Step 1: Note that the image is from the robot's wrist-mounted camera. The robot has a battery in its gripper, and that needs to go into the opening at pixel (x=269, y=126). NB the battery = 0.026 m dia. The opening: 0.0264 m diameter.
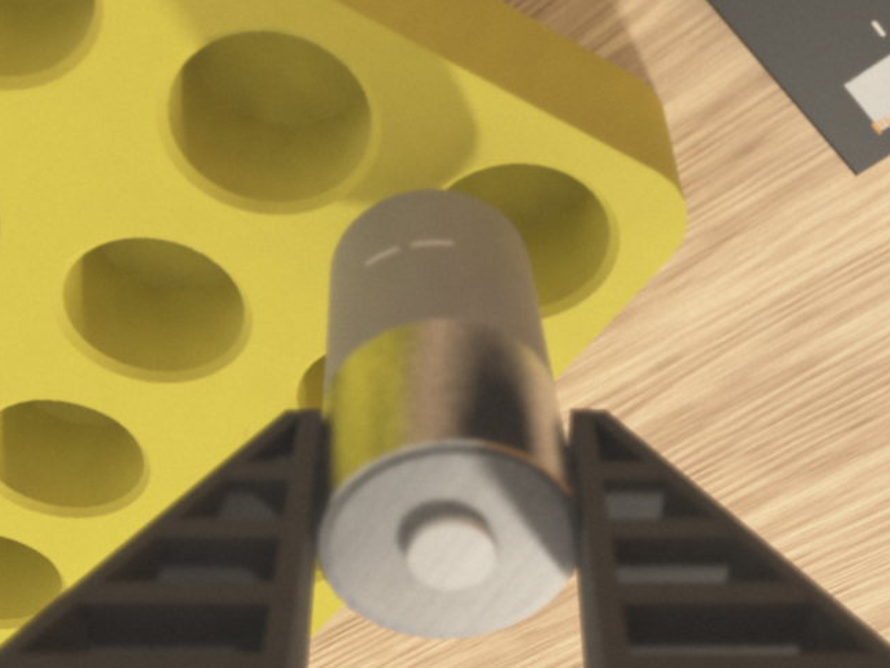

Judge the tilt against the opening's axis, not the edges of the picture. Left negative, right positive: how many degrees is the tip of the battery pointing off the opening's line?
-1.8°

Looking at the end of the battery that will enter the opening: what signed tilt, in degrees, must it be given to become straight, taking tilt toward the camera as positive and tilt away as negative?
9.1°

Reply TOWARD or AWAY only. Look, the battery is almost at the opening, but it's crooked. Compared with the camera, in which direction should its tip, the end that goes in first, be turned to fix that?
TOWARD

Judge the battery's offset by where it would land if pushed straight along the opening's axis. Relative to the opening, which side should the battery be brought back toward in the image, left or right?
Left

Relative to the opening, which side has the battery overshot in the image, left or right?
Right

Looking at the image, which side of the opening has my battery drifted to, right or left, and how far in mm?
Right, 22.4 mm

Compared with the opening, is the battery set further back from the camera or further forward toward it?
Further back

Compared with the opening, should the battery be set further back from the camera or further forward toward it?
Further forward

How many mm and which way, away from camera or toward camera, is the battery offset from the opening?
12.5 mm away from the camera.
